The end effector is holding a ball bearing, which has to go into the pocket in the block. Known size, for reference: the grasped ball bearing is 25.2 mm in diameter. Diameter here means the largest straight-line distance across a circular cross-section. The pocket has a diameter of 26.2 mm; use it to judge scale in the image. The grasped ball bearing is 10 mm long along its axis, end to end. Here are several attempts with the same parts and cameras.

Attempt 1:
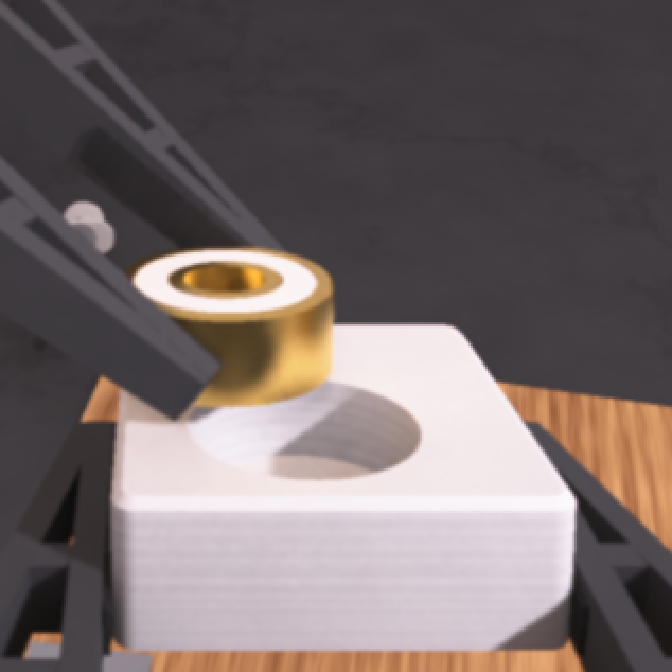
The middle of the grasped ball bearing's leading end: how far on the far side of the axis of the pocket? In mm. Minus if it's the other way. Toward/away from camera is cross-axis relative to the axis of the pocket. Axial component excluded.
7

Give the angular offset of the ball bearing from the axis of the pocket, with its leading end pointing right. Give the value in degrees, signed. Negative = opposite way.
0
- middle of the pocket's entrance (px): (303, 424)

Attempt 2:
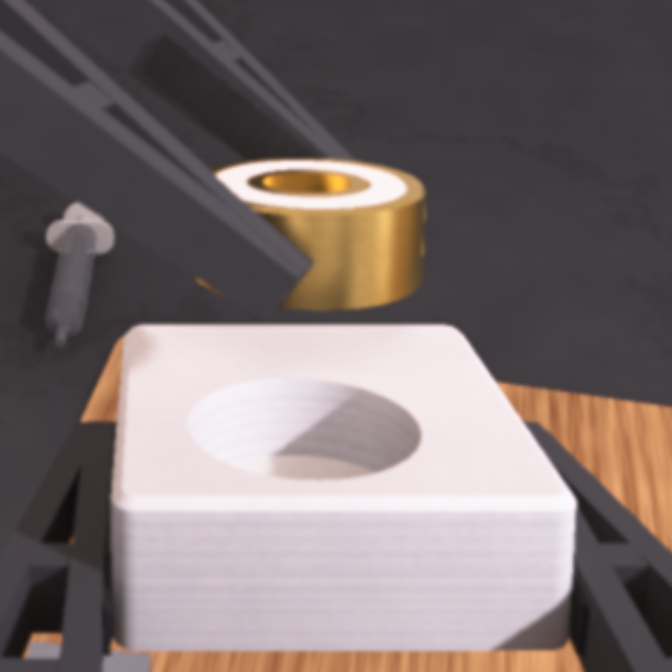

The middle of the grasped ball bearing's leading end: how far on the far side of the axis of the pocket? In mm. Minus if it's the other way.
0

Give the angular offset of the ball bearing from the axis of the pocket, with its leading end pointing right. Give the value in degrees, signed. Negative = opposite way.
0
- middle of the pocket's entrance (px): (303, 424)

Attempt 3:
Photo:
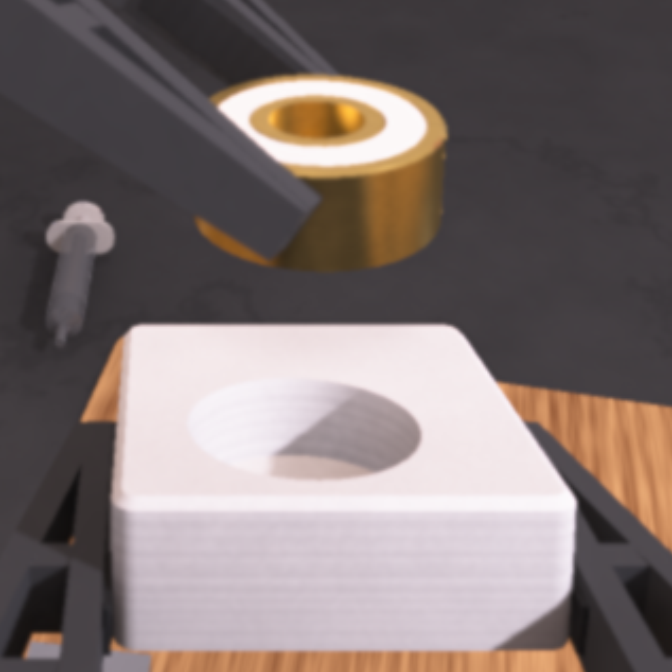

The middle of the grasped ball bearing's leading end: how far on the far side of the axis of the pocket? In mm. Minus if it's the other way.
-8

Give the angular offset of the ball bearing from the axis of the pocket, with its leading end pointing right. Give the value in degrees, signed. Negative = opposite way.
0
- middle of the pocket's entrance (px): (303, 424)

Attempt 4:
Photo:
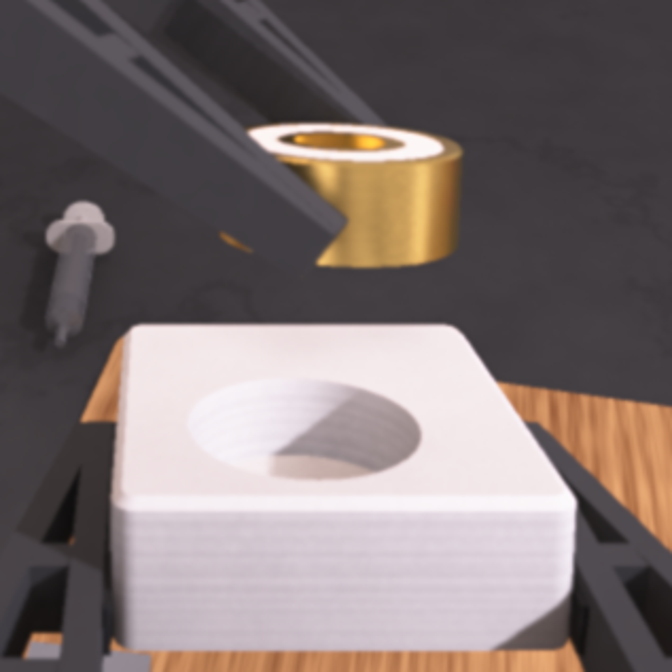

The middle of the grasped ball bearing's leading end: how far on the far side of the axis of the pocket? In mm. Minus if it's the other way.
-4

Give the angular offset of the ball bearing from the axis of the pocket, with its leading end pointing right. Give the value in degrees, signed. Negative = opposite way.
-1
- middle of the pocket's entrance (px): (303, 424)

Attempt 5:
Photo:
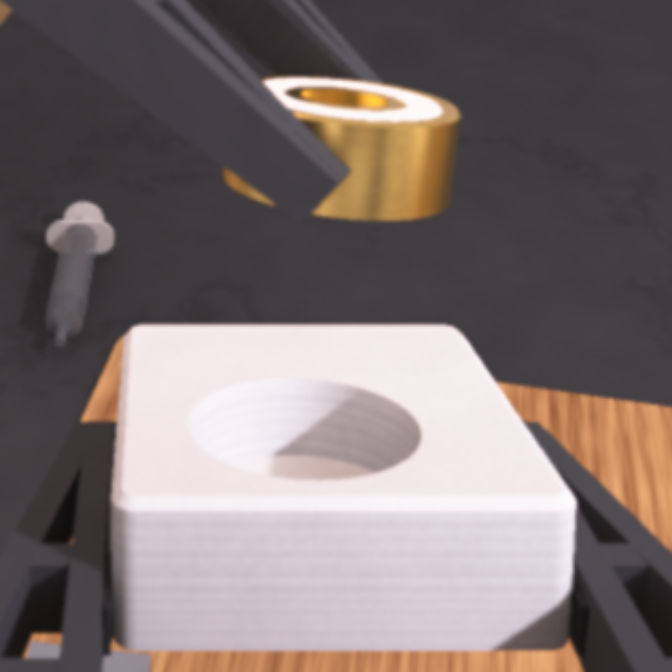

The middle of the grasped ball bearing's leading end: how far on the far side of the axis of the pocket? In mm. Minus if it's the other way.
3

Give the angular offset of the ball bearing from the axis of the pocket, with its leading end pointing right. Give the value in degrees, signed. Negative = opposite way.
-5
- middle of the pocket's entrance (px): (303, 424)
